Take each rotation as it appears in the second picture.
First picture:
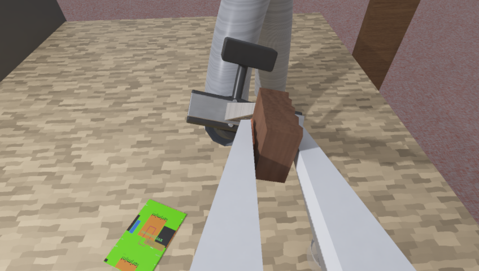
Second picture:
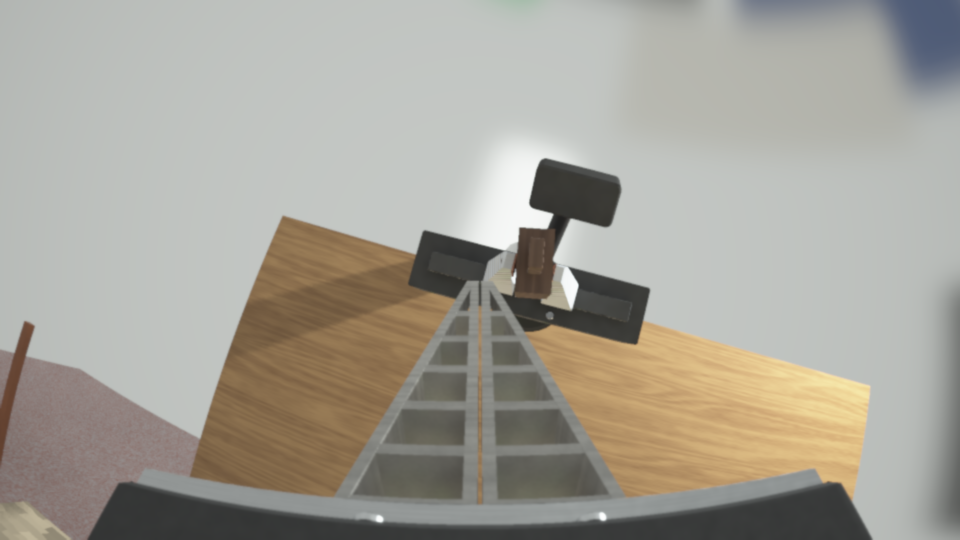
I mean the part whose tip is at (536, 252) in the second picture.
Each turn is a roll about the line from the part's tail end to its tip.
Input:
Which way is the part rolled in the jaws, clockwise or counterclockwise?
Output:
counterclockwise
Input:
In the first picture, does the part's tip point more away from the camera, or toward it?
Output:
away
